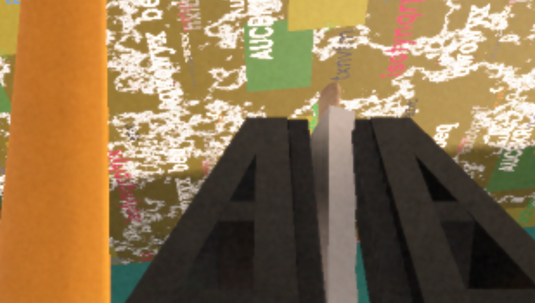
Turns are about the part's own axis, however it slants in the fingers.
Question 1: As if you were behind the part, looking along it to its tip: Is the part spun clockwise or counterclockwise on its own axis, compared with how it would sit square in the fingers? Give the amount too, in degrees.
18° clockwise
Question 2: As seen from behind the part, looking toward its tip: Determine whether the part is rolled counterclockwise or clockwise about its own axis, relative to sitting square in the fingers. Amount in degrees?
18° clockwise
